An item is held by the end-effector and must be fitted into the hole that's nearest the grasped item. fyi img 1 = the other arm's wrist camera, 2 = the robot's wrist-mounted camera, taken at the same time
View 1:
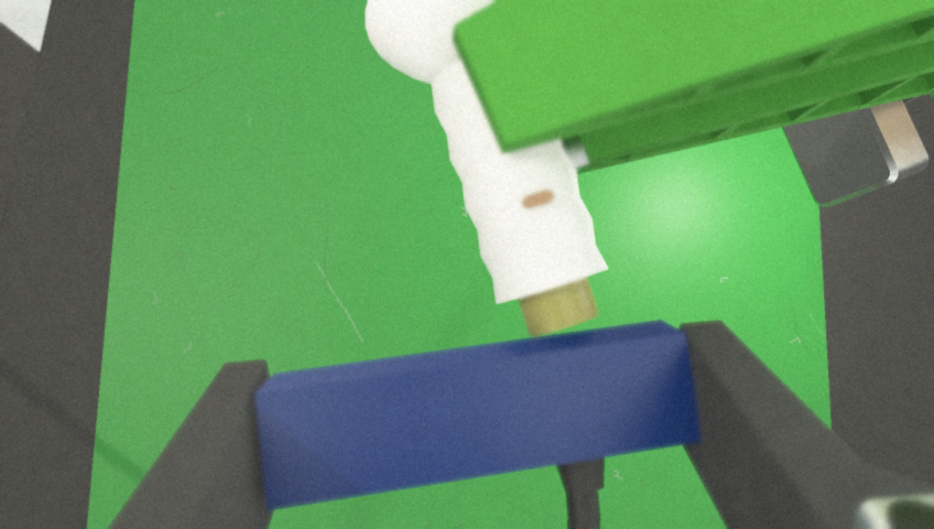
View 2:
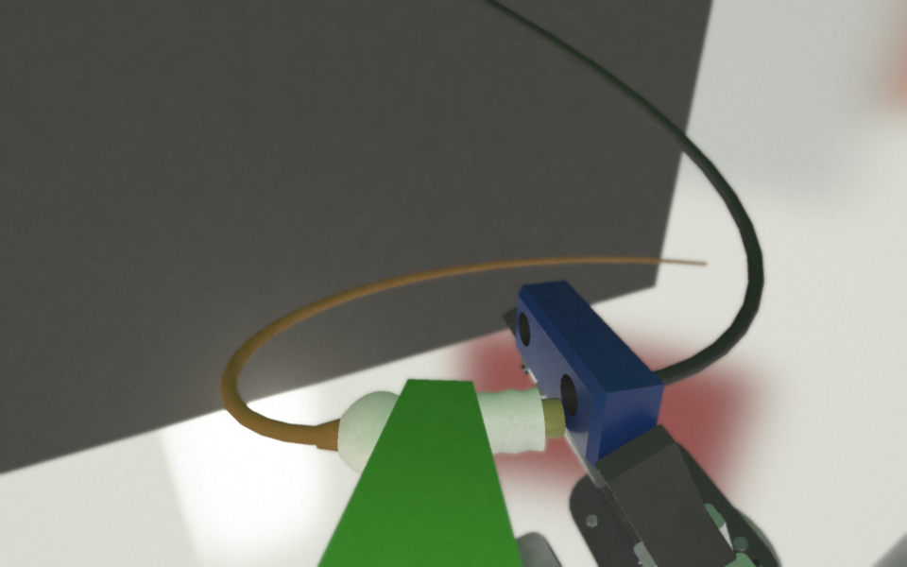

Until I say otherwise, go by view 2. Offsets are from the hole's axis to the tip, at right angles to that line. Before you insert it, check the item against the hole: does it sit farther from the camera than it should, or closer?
Farther

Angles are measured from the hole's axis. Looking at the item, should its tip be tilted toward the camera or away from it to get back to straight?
away

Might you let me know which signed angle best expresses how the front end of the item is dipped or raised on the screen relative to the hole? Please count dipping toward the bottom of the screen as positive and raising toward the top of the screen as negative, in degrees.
+4°

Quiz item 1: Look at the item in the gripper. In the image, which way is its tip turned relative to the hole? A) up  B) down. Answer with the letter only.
B

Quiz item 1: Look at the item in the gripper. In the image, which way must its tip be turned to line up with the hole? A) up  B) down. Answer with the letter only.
A

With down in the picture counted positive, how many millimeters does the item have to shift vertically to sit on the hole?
-5.0 mm
